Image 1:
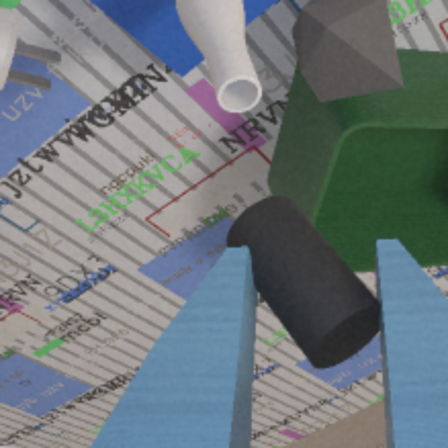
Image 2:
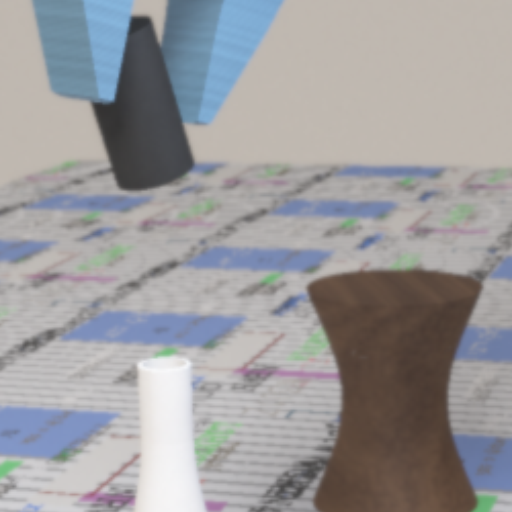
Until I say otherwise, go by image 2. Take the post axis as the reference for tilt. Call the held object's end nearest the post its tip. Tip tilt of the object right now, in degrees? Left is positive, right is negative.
-14°
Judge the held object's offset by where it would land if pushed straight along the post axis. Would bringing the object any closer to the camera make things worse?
No
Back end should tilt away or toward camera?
away
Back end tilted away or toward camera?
toward
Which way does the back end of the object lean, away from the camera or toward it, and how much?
Toward the camera, 11 degrees.
